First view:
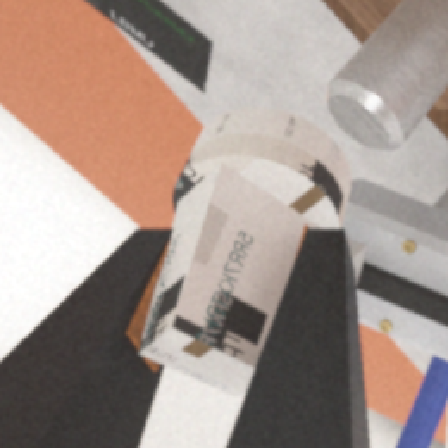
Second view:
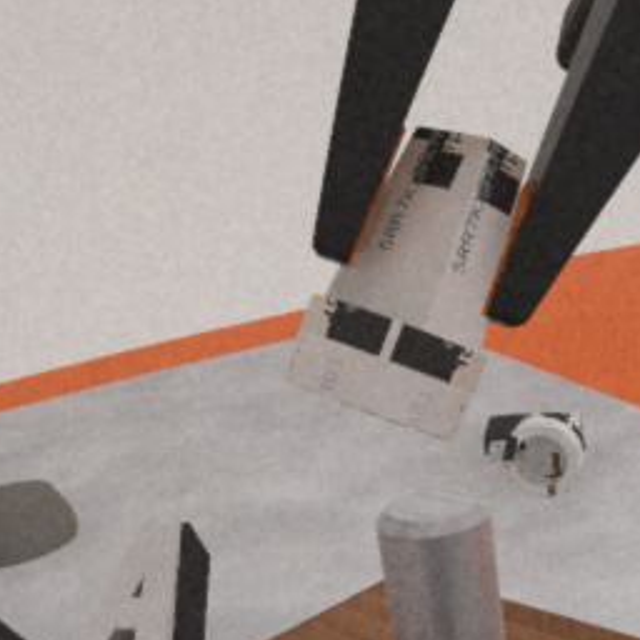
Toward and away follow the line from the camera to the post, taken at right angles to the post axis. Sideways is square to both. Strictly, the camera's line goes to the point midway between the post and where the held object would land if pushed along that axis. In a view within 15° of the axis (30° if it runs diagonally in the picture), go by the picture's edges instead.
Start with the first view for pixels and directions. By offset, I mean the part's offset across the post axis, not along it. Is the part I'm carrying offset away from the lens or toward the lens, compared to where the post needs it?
It's offset away from the lens.

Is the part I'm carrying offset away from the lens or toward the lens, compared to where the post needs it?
It's offset away from the lens.

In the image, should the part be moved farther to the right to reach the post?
Yes

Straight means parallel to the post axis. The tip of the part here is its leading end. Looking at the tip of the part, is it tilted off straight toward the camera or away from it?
Away

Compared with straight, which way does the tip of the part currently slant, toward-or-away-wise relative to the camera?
Away from the camera

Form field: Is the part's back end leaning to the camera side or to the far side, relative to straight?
The back end leans 28.3° to the camera side.

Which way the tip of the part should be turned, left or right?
It should be turned to the right.

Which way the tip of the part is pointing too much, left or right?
It points too much to the left.

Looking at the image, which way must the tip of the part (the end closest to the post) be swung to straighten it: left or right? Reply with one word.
right
